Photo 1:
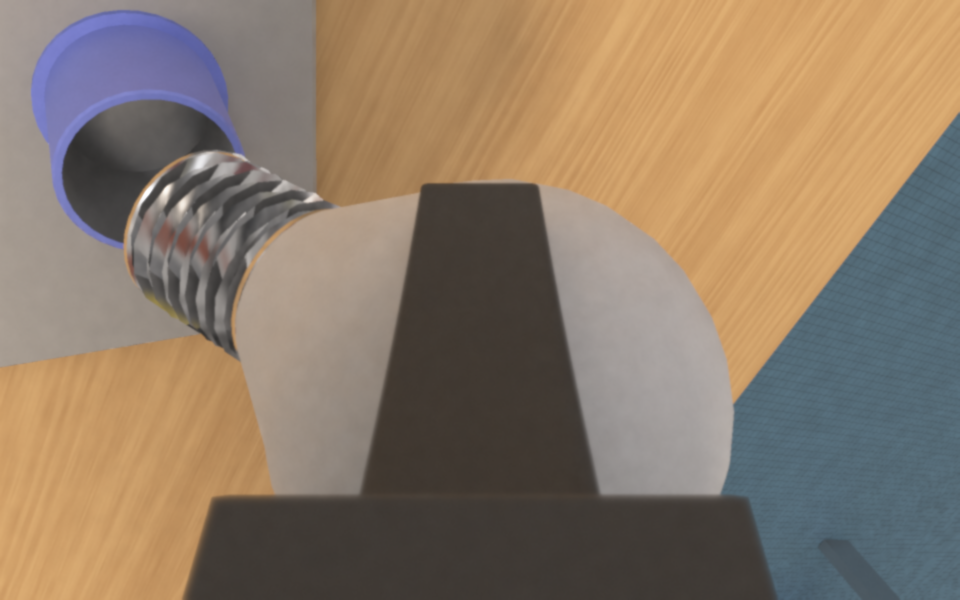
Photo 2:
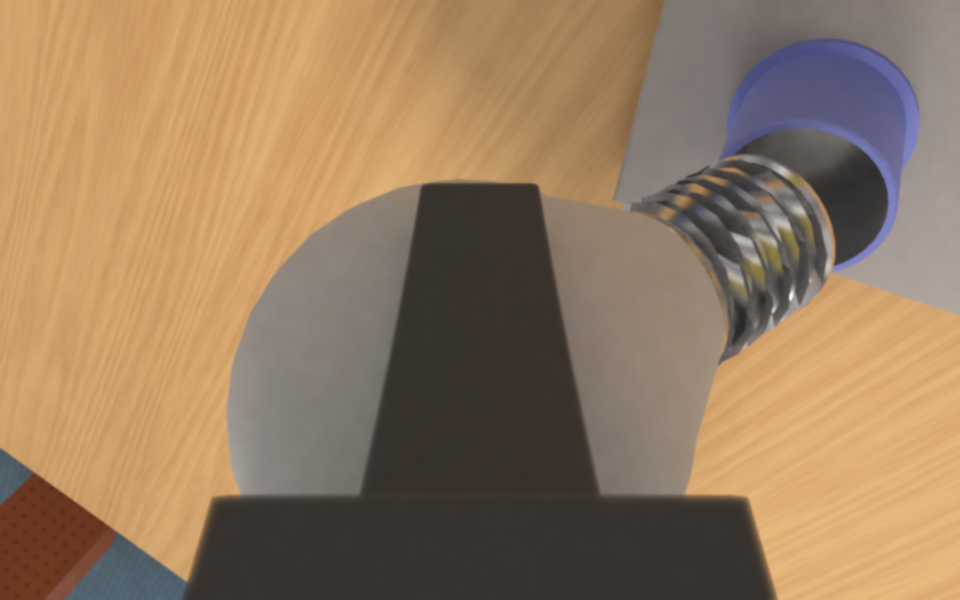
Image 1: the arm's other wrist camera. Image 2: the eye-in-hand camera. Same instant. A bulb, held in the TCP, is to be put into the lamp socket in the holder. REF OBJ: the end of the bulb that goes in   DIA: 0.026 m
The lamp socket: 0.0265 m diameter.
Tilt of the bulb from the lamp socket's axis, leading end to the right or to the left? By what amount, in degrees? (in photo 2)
Right, 27 degrees

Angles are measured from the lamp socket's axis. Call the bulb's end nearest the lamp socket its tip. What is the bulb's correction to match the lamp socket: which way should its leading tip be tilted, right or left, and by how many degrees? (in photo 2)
Left, 27 degrees

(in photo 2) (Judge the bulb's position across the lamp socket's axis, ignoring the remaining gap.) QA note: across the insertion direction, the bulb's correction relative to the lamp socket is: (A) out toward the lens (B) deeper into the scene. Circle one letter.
B

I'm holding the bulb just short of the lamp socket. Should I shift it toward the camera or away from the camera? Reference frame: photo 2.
I should shift it away from the camera.

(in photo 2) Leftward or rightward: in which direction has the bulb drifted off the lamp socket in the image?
Leftward

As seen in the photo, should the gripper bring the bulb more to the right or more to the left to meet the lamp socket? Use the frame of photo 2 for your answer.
It should bring it more to the right.
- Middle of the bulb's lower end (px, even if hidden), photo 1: [196, 227]
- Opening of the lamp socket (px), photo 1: [153, 176]
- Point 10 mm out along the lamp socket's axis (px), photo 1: [162, 209]
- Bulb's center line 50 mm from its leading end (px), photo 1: [445, 377]
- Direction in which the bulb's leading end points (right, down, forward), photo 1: [-0.77, -0.41, 0.49]
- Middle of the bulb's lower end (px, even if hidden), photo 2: [762, 231]
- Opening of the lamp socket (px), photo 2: [798, 202]
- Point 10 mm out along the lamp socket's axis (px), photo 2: [790, 235]
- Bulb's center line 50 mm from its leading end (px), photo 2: [514, 378]
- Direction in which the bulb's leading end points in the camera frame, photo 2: [0.77, -0.40, 0.49]
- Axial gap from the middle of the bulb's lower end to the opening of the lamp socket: 13.8 mm
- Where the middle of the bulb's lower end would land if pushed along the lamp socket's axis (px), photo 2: [776, 186]
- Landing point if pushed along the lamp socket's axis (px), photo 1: [182, 182]

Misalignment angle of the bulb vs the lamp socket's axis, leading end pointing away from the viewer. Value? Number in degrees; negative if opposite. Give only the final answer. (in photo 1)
-1
